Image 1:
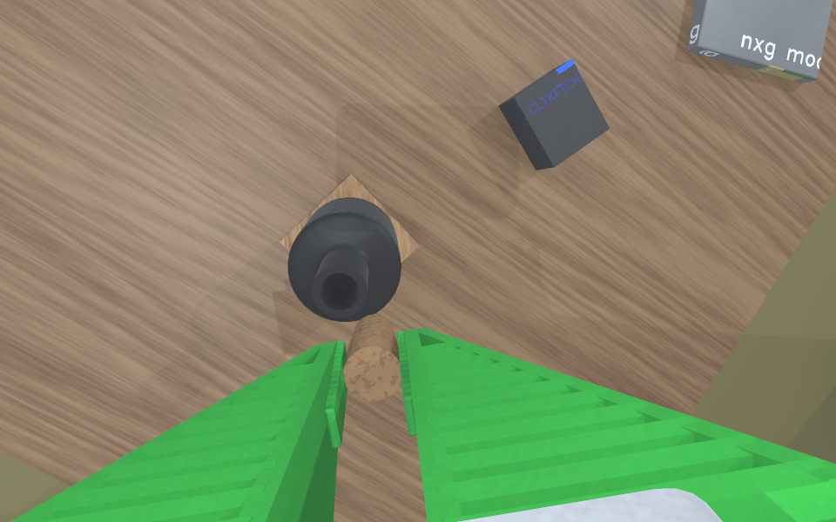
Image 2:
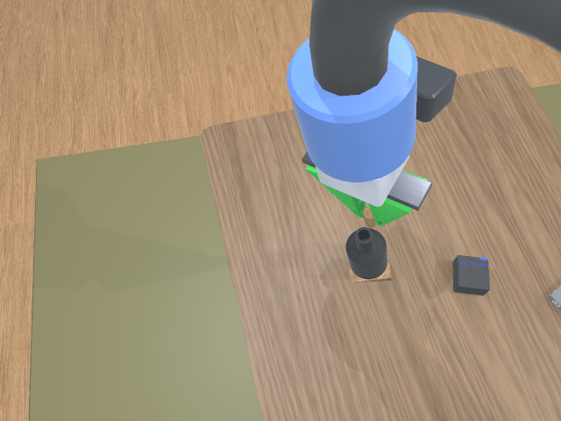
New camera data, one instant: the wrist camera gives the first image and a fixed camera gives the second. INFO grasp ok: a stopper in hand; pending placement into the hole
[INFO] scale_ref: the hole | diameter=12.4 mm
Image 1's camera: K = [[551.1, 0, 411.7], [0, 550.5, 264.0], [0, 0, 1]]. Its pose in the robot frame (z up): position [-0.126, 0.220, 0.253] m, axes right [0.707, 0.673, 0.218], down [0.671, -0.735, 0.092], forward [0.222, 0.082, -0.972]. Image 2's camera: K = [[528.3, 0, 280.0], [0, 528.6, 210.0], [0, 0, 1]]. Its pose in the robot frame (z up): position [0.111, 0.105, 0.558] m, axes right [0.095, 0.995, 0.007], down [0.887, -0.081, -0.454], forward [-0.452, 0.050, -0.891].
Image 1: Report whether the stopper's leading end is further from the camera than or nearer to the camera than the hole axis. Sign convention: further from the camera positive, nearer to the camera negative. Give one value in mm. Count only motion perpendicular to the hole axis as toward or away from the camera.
-2.5
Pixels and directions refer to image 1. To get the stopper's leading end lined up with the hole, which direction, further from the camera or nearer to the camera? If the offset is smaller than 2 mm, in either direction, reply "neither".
Further
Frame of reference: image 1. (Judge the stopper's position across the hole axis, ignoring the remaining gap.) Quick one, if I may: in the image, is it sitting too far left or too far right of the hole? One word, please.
right
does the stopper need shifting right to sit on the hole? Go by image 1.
no
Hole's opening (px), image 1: (339, 291)
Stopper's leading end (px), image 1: (374, 333)
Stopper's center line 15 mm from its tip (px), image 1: (373, 357)
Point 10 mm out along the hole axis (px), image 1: (337, 301)
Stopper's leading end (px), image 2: (371, 223)
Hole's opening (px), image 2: (363, 235)
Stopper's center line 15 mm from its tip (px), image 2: (370, 216)
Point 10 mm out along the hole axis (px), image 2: (363, 231)
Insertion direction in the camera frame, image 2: [0.21, 0.43, 0.88]
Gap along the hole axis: 40.1 mm
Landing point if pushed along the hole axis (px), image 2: (373, 240)
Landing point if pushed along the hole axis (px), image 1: (374, 288)
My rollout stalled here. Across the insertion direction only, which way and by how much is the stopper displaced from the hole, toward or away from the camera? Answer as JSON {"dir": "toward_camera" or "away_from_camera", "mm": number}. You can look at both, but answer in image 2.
{"dir": "toward_camera", "mm": 7.0}
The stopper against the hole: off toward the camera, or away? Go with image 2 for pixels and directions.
toward the camera
